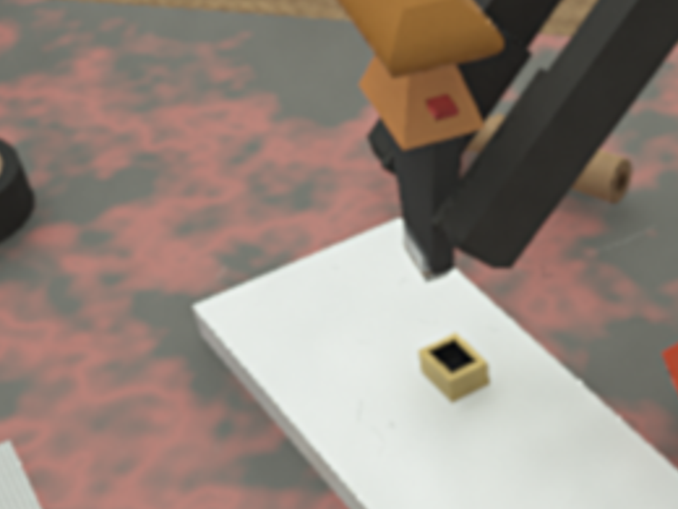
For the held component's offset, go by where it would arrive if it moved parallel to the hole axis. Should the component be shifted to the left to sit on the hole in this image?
No

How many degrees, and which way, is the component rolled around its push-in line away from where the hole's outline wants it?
9° clockwise.

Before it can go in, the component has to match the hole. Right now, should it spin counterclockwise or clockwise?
counterclockwise

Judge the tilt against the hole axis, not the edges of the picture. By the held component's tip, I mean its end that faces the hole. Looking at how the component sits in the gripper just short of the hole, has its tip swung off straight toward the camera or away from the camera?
Its tip has swung 5° away from the camera.

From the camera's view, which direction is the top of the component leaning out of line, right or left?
Right

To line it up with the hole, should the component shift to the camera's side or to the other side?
the other side
